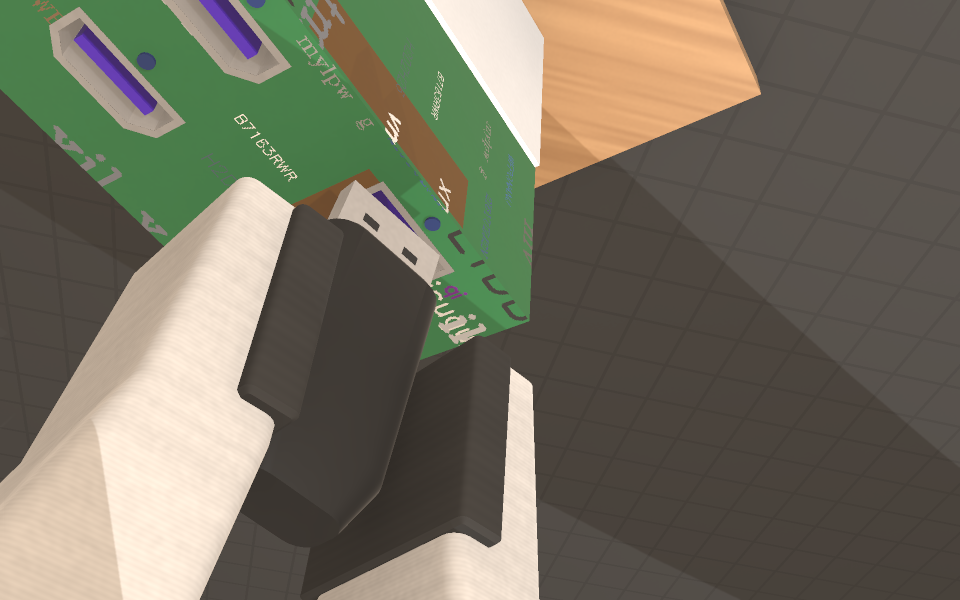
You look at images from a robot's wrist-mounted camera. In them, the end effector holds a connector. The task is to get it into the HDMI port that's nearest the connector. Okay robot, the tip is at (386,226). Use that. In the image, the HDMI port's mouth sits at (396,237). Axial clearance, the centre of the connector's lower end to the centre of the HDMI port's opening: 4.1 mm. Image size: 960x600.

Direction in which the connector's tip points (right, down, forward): [0.16, -0.66, 0.73]
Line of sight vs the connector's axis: 40.4°
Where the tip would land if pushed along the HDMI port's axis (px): (391,204)
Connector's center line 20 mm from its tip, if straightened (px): (362,348)
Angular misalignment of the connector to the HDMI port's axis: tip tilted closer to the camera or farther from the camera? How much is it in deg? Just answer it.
1.3° farther
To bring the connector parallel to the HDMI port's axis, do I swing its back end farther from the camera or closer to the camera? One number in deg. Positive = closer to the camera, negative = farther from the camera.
-1.3
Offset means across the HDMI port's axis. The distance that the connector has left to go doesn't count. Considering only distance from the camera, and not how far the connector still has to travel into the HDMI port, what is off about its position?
It is too close to the camera
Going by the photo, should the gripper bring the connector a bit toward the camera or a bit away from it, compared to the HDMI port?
A bit away from the camera, 5.2 mm.
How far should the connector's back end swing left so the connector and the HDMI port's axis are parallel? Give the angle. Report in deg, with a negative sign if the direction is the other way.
-6.4
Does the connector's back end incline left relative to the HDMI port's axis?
Yes
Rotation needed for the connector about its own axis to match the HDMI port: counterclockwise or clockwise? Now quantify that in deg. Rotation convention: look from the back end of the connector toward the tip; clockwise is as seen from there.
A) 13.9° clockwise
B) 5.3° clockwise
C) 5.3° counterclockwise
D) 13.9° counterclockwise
A
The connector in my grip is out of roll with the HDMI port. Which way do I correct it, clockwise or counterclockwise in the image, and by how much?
Clockwise, by 13.9°.
